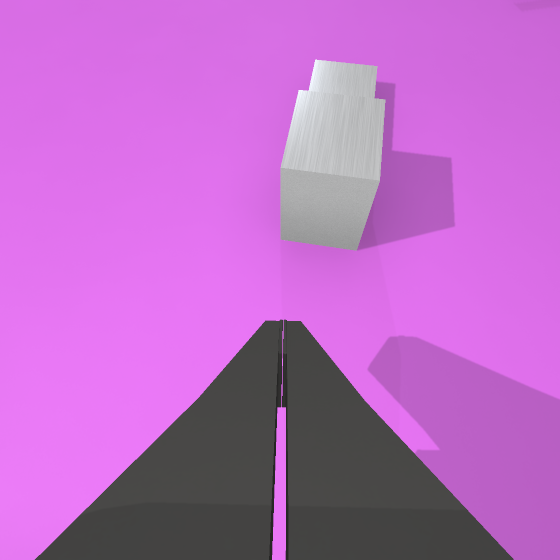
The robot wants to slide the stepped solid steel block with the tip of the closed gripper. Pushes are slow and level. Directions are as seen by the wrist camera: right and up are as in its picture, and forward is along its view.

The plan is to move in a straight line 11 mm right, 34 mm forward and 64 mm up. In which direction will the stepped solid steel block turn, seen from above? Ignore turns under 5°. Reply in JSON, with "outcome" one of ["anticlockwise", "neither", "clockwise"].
{"outcome": "neither"}

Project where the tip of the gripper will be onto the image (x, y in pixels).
(310, 169)
